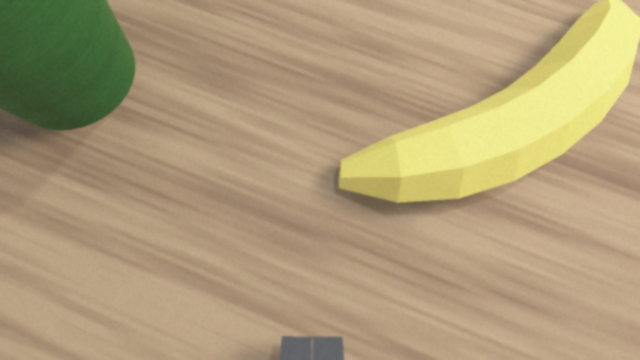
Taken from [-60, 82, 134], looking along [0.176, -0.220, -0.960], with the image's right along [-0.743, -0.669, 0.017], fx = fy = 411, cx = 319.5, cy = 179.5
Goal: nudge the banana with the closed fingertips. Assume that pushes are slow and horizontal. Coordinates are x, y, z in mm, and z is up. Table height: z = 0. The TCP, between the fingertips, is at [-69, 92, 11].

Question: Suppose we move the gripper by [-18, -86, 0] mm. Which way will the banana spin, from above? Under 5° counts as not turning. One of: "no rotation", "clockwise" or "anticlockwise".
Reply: no rotation
